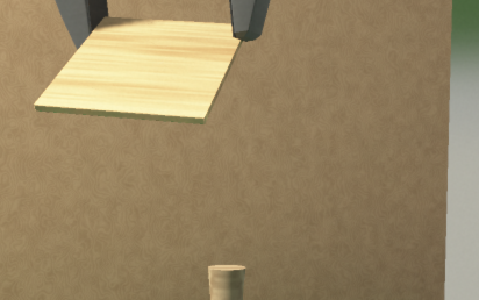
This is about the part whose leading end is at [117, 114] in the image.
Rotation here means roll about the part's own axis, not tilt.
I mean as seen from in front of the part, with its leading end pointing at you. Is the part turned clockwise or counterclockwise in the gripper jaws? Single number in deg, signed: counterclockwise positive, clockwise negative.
-12.8
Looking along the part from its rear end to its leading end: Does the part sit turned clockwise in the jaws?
No
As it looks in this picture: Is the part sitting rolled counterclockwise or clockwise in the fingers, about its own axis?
Clockwise
